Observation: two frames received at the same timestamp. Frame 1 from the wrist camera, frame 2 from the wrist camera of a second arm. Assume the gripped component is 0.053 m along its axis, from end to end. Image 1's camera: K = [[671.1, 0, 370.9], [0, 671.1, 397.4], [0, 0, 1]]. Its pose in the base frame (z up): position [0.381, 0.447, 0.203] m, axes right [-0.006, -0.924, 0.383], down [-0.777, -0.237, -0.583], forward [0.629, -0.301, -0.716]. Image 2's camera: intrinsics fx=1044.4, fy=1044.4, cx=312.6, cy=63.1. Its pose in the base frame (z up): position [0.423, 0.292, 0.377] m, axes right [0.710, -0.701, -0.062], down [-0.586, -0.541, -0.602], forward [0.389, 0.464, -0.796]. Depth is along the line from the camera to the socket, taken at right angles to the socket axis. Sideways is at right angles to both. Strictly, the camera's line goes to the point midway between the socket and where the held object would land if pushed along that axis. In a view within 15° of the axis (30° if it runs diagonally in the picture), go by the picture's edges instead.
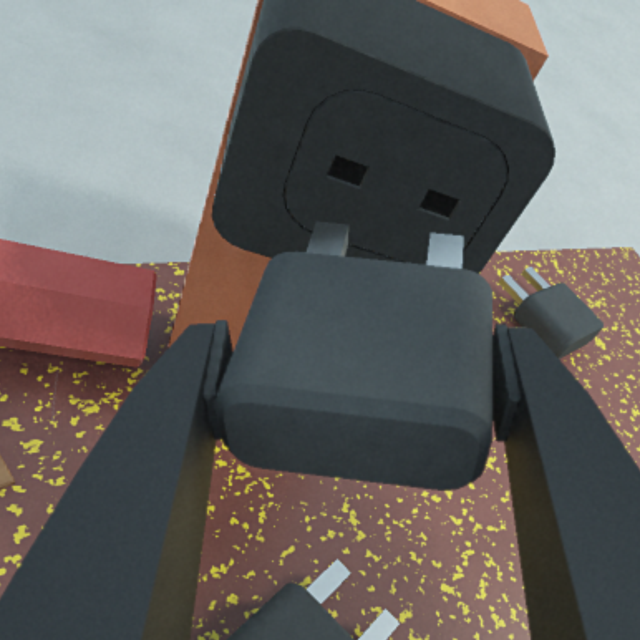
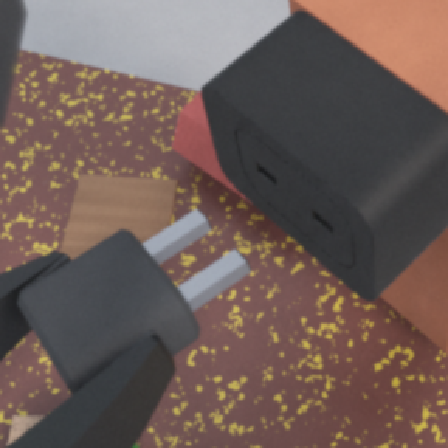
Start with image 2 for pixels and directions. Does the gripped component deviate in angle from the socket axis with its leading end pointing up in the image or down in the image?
down
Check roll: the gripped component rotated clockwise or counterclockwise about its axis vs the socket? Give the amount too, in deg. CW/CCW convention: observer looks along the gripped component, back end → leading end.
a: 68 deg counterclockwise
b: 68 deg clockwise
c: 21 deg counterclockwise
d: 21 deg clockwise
c
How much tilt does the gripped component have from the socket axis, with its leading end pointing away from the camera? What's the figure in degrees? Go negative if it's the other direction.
-3
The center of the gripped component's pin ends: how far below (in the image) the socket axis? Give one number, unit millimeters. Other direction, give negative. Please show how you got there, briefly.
Leading end at (224, 238), socket at (294, 198)
Gap along the axis ≈ 22.3 mm
Pushed straight in, it lands at (284, 184)
Its miss has a component of 17.0 px up in the image
Scale that way ≈ 3.66 px/mm
Offset = 17.0 / 3.66 = 4.6 mm
Final answer: -4.6
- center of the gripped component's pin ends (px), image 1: (389, 236)
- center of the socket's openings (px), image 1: (394, 188)
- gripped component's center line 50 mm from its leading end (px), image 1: (352, 434)
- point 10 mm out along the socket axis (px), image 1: (396, 216)
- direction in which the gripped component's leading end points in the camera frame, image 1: [0.12, -0.73, 0.67]
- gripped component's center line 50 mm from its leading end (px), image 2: (57, 349)
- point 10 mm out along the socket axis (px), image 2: (268, 222)
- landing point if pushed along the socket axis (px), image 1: (385, 170)
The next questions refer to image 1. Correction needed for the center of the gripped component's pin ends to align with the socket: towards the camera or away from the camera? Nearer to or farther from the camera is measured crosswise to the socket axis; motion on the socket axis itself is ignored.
away
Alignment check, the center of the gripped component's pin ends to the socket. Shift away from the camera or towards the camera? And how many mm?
away, 4.6 mm
